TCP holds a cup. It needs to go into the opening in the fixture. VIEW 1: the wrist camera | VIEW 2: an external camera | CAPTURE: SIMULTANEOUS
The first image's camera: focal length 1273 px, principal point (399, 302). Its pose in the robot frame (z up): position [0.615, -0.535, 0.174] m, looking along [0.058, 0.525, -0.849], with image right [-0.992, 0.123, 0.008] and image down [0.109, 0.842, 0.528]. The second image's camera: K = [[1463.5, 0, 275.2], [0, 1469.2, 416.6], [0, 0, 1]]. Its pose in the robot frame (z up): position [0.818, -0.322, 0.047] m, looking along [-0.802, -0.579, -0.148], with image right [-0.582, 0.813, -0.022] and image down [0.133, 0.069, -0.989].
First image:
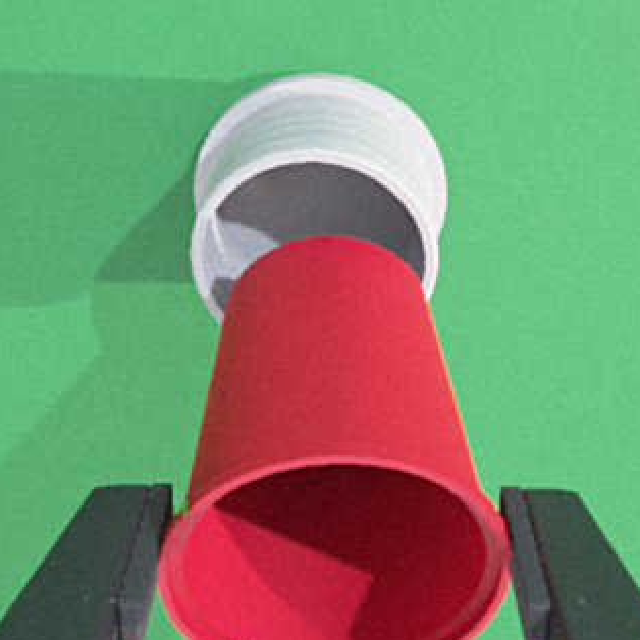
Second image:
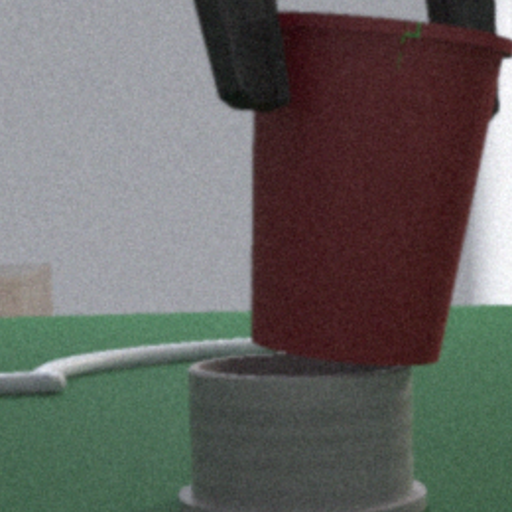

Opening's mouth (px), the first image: (314, 262)
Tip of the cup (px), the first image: (327, 318)
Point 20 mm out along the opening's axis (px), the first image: (306, 343)
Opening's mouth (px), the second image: (299, 364)
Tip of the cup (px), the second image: (344, 349)
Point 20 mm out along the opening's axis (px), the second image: (297, 231)
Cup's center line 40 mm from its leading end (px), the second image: (374, 75)
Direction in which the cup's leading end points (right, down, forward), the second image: [-0.10, 0.98, 0.18]
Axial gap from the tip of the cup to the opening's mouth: 2.5 mm
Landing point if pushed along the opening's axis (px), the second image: (344, 366)
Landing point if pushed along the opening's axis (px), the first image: (328, 308)
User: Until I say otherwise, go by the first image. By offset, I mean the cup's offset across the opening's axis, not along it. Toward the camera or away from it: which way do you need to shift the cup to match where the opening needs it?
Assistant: Toward
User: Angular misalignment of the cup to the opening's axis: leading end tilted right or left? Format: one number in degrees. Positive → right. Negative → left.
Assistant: -4.0
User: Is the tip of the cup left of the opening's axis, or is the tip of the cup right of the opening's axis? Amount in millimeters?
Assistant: Right, 2.5 mm
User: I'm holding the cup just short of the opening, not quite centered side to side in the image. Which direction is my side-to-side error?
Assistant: Rightward.
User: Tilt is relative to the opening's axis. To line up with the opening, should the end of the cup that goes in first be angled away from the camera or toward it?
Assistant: away
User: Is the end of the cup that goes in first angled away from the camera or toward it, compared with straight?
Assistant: toward
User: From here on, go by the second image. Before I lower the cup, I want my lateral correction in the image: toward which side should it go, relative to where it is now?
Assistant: The left.
